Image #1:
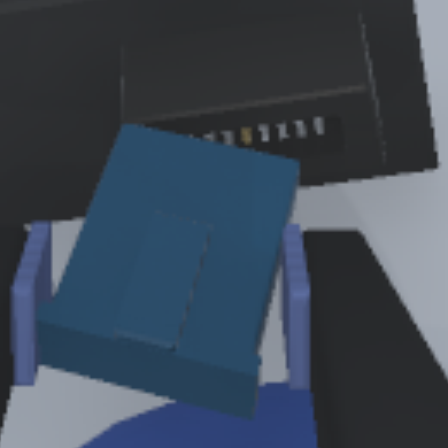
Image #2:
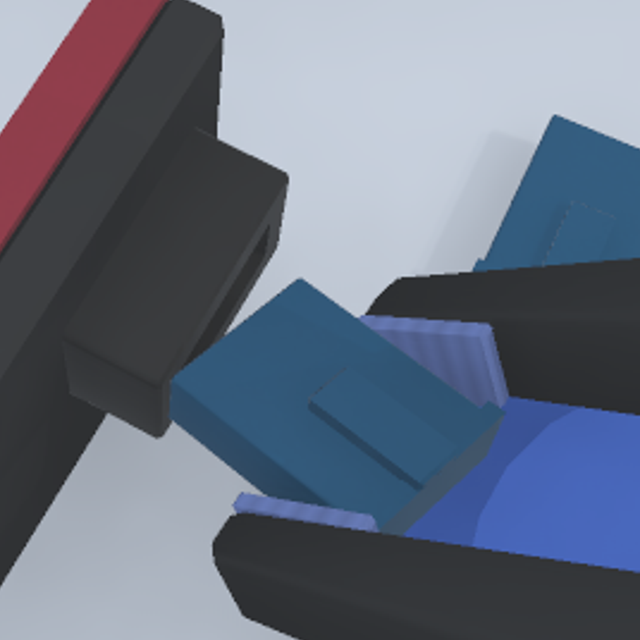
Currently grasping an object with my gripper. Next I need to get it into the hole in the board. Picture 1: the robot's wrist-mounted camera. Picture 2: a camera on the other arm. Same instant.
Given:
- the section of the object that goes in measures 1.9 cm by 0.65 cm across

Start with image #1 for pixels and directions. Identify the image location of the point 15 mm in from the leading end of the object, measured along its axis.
(172, 277)

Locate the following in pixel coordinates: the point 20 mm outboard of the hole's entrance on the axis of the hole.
(268, 318)

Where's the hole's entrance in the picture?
(255, 146)

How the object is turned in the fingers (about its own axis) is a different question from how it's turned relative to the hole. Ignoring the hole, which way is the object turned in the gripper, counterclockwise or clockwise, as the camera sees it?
It's turned clockwise in the gripper.

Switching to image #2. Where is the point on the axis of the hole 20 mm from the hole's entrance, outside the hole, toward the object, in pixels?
(395, 399)

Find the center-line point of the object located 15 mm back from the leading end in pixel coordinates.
(347, 433)

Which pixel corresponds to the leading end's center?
(234, 346)

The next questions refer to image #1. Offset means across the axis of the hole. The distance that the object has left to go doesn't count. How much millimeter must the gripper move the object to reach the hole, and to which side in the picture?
5.0 mm to the right

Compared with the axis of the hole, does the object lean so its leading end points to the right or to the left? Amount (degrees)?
15 degrees right

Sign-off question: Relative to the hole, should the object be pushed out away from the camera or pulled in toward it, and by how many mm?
Out away from the camera, 2.7 mm

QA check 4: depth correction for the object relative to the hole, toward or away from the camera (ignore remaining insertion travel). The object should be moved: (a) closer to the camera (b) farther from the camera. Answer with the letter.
b

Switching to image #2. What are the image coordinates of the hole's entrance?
(223, 311)

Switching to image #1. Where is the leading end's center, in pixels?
(209, 160)

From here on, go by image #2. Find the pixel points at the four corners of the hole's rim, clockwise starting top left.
(270, 221), (265, 255), (178, 399), (179, 372)

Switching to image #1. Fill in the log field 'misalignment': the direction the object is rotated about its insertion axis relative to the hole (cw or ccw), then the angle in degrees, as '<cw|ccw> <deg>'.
cw 13

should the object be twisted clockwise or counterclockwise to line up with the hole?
counterclockwise

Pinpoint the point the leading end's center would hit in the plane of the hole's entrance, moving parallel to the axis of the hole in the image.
(208, 133)

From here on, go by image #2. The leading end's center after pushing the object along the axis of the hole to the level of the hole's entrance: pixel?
(204, 330)

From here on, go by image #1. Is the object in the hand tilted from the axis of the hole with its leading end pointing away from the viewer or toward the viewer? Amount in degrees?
7 degrees away

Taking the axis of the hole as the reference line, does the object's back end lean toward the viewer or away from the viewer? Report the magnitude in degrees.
7 degrees toward

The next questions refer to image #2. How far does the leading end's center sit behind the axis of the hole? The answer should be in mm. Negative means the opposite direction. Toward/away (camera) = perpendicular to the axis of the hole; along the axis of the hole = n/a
-5.0
